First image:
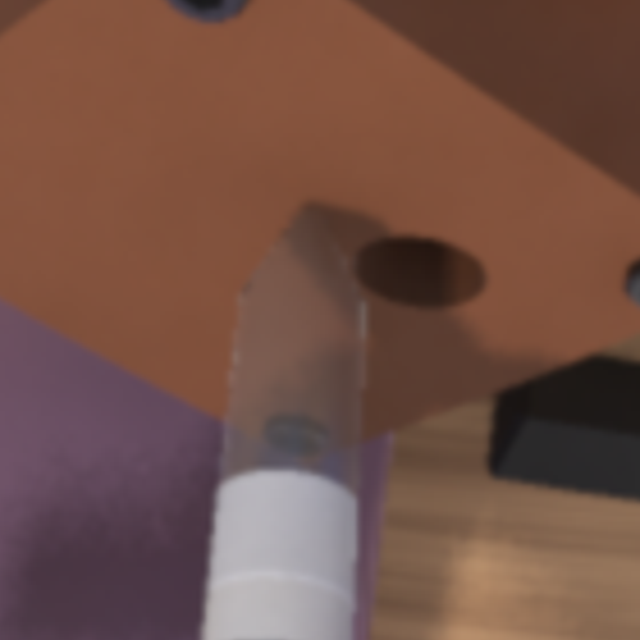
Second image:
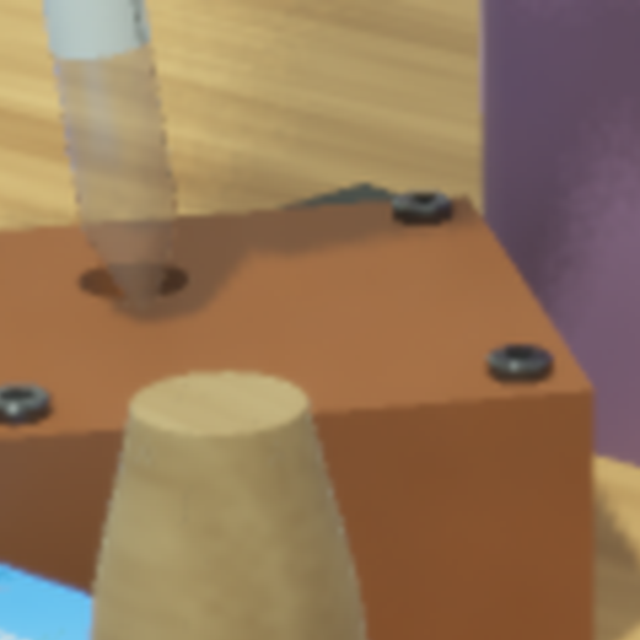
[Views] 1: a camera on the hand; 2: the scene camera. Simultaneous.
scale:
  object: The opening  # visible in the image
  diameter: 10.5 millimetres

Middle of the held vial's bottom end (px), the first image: (309, 218)
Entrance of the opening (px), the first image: (419, 273)
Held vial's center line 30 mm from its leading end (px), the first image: (281, 584)
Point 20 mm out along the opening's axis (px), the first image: (385, 501)
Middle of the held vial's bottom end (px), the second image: (143, 306)
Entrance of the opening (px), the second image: (133, 280)
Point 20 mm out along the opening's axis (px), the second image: (124, 66)
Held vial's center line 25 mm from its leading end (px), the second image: (98, 32)
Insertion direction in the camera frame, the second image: [0.01, 0.85, 0.52]
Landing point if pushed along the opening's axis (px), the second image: (144, 322)
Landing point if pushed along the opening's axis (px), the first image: (312, 203)

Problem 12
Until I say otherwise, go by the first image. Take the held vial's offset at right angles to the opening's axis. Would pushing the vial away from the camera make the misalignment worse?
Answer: No

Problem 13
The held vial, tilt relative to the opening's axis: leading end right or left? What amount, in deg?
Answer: Left, 5.6°

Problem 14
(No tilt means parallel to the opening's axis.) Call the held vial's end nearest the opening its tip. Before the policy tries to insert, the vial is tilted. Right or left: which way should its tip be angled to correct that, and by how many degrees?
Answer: Right, 5.6 degrees

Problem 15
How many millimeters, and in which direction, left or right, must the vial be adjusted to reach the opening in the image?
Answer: 8.8 mm, right

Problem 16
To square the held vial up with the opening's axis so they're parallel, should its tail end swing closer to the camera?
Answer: No

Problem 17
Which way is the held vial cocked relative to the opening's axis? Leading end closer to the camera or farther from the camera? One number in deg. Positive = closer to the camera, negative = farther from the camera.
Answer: -3.8

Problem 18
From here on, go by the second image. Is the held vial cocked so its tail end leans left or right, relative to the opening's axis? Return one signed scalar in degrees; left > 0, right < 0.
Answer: 6.6
